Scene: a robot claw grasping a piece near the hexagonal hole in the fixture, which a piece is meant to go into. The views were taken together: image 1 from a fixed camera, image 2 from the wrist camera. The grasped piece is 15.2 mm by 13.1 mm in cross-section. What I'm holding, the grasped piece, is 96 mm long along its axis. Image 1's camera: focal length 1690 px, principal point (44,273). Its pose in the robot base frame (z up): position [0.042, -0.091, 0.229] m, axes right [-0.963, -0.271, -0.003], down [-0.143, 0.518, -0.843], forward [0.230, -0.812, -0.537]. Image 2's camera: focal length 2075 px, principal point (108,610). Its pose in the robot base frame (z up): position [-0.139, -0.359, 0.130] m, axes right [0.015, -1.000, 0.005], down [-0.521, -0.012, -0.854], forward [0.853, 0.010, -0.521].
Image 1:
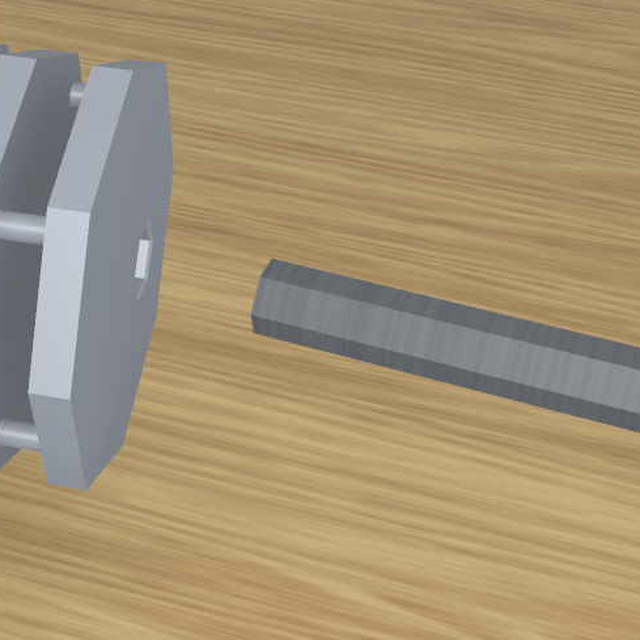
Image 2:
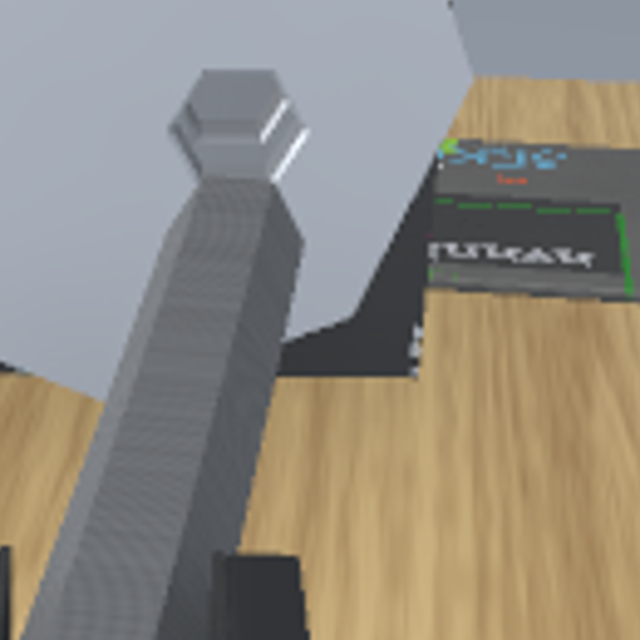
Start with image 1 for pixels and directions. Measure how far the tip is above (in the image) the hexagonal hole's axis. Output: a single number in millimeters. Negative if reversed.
-3.5

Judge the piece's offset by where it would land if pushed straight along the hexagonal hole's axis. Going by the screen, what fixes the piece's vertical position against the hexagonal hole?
Bring it higher

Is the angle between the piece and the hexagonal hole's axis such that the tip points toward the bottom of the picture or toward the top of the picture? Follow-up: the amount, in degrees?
up, 6°

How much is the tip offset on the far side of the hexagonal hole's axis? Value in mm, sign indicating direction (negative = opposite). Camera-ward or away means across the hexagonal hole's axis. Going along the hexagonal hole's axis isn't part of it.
1.1

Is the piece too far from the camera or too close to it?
Too far from the camera, by 1.1 mm.

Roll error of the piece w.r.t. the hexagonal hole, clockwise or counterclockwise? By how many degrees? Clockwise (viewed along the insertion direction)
clockwise, 1°

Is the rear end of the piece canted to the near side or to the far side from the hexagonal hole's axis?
near side

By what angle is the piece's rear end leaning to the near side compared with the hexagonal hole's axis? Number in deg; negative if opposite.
6
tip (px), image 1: (262,295)
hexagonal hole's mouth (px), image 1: (143,260)
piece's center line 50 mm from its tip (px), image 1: (518,359)
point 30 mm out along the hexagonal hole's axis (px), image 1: (293,282)
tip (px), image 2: (235,235)
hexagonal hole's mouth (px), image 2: (237,131)
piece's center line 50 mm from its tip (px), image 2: (174,450)
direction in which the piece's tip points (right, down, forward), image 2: [0.16, -0.53, 0.83]
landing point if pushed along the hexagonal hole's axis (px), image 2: (228,160)
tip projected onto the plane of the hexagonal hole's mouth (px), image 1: (142,278)

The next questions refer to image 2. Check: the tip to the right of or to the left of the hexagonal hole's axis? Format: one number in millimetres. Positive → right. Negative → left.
-1.4

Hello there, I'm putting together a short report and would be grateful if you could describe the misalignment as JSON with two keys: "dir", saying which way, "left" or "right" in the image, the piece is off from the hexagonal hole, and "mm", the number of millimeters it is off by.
{"dir": "left", "mm": 1.4}
